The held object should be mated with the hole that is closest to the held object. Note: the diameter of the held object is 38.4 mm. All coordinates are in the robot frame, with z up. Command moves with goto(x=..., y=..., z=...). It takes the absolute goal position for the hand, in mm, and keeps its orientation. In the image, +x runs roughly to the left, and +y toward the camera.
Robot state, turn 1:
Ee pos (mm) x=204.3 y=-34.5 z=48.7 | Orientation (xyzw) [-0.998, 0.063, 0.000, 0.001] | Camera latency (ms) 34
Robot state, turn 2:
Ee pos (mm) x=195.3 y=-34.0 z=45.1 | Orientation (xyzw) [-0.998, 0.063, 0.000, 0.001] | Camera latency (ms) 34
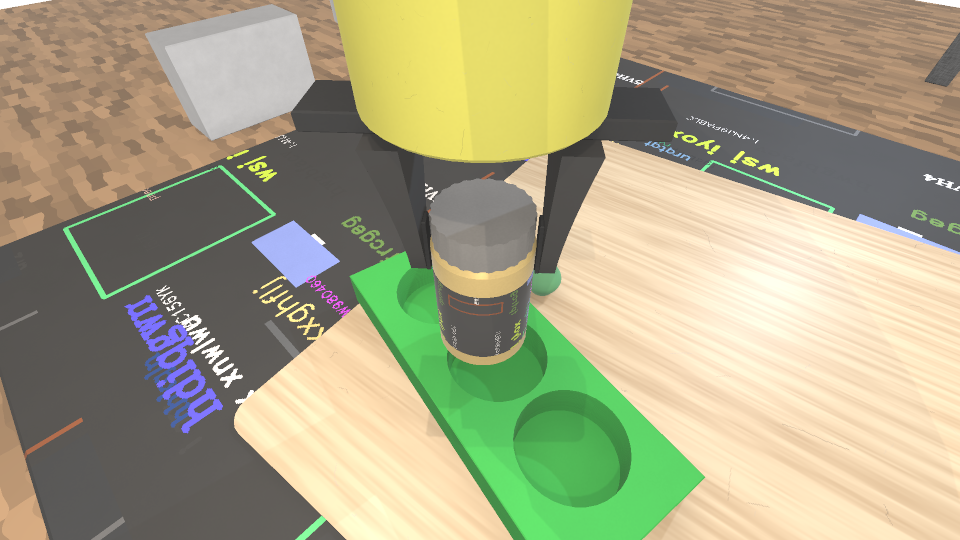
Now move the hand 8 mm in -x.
goto(x=187.3, y=-34.0, z=45.1)
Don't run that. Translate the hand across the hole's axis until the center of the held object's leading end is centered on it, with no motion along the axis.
goto(x=189.3, y=-27.4, z=45.1)
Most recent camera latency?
34 ms
